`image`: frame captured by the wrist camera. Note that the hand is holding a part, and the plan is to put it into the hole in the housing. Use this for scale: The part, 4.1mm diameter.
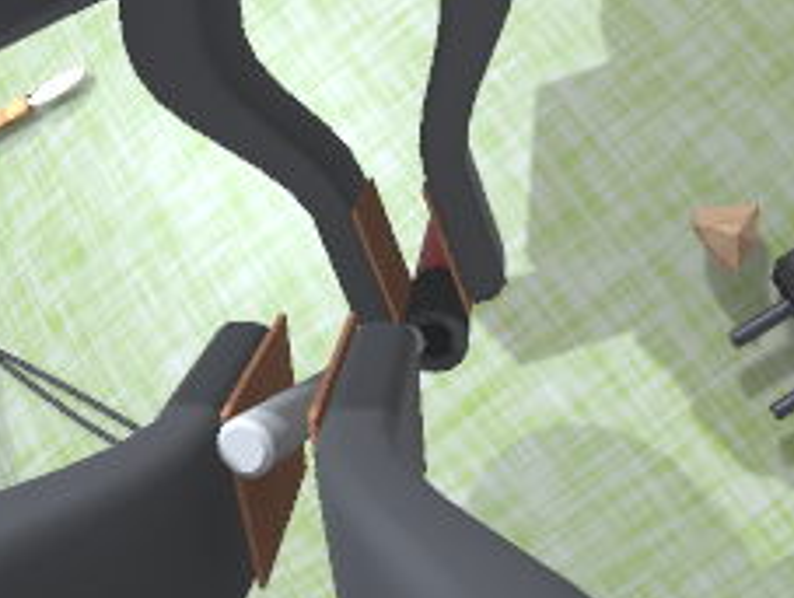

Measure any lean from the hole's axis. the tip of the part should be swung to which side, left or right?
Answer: left
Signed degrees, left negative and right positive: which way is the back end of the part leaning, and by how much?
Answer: -10.5°
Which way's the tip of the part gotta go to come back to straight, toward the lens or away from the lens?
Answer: Toward
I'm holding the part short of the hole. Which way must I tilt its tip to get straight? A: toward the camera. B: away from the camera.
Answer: A
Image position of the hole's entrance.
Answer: (433, 342)
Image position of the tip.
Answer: (408, 341)
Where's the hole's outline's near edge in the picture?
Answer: (437, 325)
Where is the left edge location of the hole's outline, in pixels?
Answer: (414, 338)
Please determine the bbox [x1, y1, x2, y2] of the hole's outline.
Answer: [414, 324, 453, 359]
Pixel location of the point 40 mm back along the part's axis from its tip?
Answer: (284, 422)
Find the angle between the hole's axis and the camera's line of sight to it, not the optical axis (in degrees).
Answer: 26.0°
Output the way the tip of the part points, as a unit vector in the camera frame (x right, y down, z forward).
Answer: [0.10, 0.03, 0.99]
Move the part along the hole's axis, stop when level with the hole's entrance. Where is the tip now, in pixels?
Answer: (409, 336)
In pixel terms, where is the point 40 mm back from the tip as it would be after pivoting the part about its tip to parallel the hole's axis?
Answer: (363, 562)
